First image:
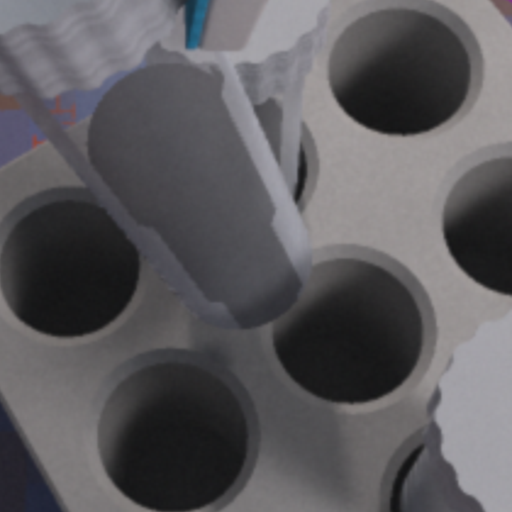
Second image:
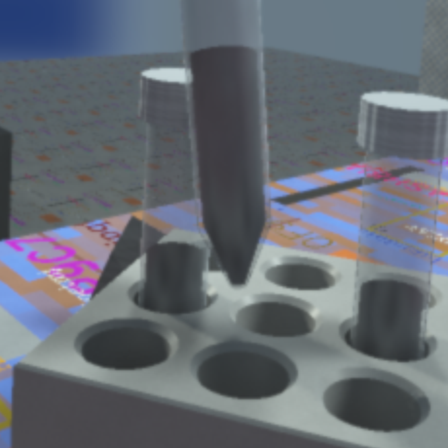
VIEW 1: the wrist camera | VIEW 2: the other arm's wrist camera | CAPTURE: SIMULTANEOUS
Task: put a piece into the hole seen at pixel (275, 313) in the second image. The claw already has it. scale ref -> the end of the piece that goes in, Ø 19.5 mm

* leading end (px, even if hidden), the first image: (260,293)
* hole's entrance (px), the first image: (347,326)
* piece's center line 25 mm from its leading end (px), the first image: (228,242)
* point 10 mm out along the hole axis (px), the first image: (351,309)
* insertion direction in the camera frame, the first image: [0.14, 0.37, 0.92]
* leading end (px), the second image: (238,284)
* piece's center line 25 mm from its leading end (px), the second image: (232,197)
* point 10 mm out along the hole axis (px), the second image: (278,279)
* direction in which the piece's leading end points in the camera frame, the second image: [0.06, 0.97, 0.23]
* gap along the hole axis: 11.0 mm
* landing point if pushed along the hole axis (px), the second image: (235,323)
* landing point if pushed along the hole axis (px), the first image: (260,313)
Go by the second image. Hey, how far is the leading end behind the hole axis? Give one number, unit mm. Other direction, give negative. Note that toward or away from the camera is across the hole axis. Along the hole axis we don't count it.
-7.4
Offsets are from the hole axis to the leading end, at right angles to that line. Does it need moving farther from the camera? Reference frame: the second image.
Yes.
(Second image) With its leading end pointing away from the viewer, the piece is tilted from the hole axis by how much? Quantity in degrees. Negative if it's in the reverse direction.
7
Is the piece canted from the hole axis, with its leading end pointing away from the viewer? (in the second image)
yes
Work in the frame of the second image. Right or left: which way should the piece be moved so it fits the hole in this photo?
right
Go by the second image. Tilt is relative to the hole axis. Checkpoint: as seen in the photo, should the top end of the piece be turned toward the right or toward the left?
right
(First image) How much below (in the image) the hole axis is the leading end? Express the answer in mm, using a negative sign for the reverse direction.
-2.6
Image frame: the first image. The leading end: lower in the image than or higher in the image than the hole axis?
higher
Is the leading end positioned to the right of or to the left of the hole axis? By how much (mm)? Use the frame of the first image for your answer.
left, 12.8 mm
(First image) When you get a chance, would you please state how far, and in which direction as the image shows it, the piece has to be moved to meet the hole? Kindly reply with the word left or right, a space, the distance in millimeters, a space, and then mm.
right 12.8 mm
